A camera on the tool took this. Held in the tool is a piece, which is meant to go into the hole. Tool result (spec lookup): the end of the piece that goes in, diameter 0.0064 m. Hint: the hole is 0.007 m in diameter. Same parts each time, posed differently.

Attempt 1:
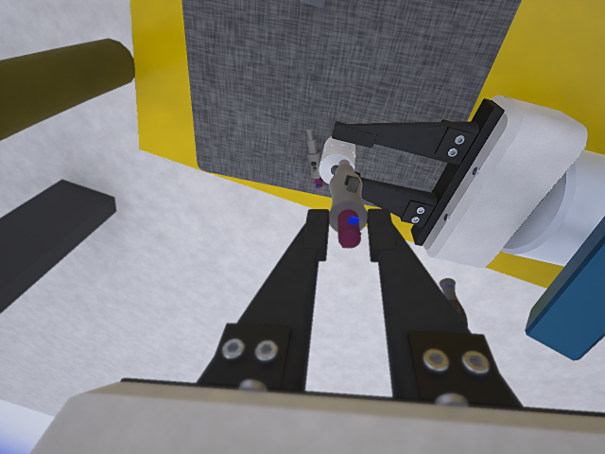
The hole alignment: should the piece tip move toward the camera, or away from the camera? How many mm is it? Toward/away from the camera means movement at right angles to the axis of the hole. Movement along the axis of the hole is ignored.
Away, 4.4 mm

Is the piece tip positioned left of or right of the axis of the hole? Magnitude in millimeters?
Right, 3.8 mm
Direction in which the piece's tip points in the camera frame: [0.08, -0.54, 0.84]
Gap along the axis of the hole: 0.6 mm

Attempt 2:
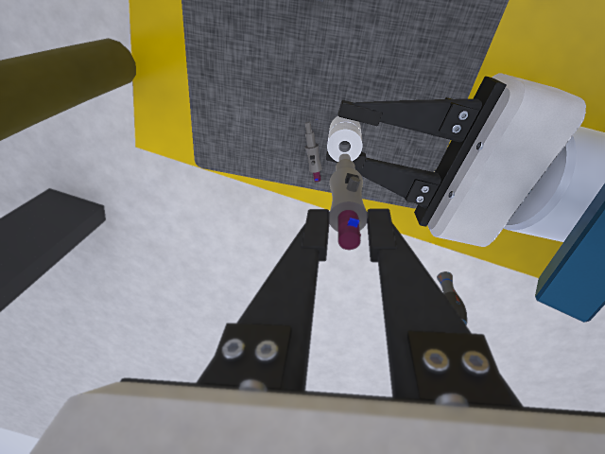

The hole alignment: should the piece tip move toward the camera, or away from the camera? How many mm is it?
Toward, 2.5 mm

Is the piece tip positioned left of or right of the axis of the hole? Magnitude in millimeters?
Right, 0.2 mm
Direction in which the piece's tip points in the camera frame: [0.08, -0.59, 0.80]
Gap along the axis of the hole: 11.6 mm

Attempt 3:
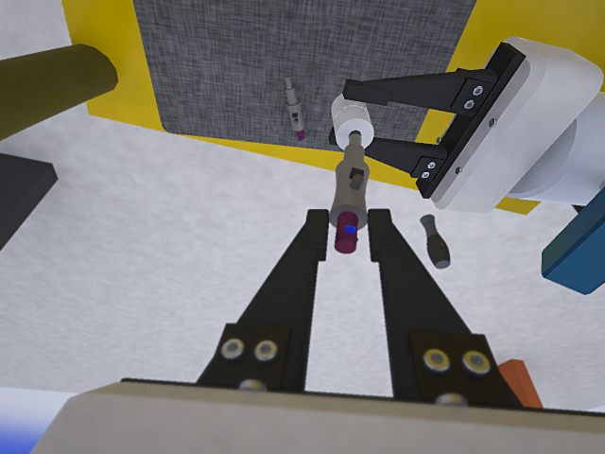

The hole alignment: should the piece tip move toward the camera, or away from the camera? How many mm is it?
Toward, 0.1 mm

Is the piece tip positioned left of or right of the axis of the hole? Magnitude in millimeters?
0.0 mm
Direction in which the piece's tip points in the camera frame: [0.16, -0.74, 0.65]
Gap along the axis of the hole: 2.7 mm

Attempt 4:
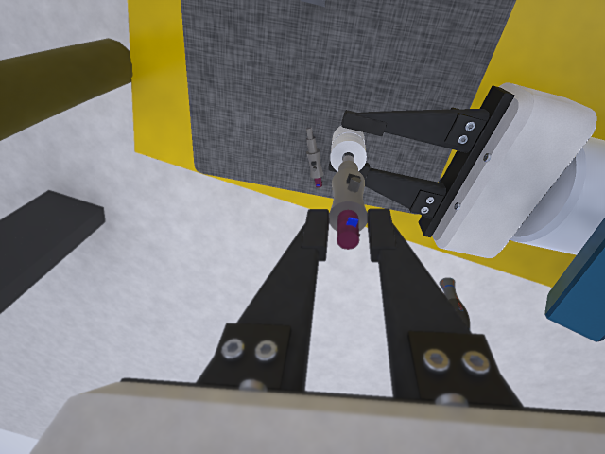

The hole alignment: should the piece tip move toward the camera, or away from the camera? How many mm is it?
0.0 mm

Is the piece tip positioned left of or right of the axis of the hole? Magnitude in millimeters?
0.0 mm
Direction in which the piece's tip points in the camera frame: [0.12, -0.58, 0.81]
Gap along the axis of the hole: 3.3 mm

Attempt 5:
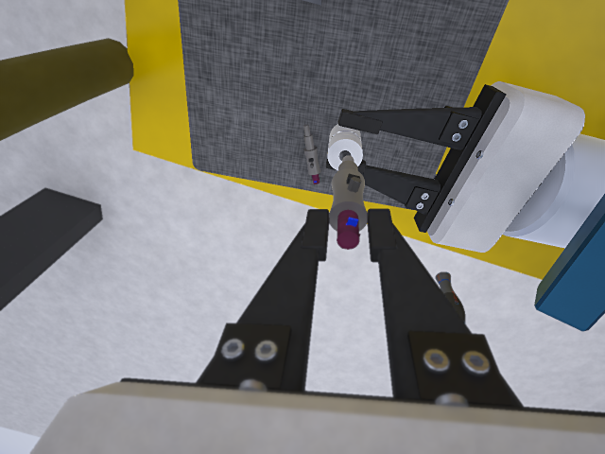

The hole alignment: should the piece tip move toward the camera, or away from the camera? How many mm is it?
Away, 0.9 mm

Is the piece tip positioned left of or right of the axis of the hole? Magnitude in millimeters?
Right, 1.7 mm
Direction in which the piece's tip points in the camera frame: [0.12, -0.58, 0.81]
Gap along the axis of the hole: 8.5 mm

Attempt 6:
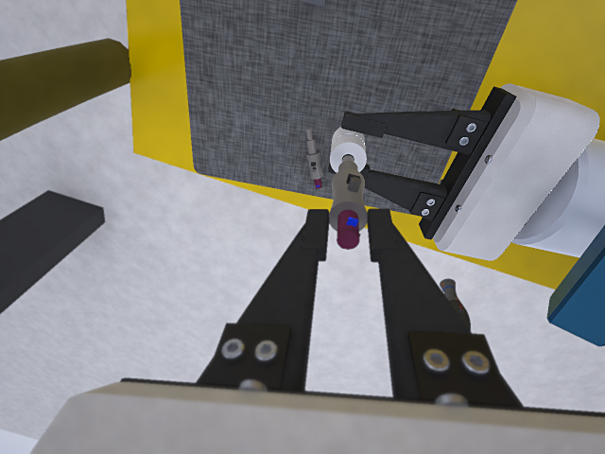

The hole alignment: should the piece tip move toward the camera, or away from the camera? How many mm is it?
0.0 mm

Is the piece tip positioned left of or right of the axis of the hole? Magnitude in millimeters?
0.0 mm
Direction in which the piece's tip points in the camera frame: [0.12, -0.58, 0.81]
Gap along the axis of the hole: 0.9 mm
